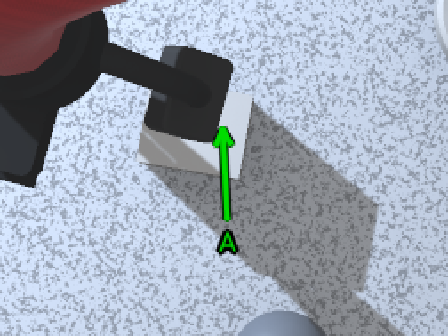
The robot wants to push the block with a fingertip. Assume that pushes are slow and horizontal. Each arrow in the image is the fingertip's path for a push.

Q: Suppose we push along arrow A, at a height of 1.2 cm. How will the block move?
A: It slides, and turns counterclockwise by about 40° (seen from above).
